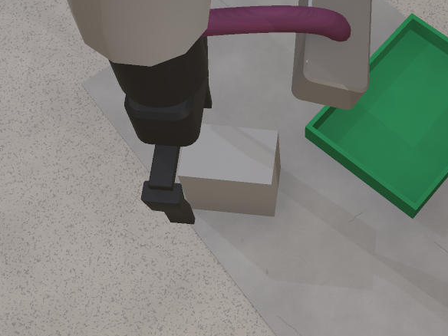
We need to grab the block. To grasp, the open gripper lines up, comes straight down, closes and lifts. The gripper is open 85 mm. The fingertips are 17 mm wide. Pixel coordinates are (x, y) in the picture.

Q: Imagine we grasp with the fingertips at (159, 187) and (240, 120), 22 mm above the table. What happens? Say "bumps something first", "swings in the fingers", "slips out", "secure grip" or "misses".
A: slips out
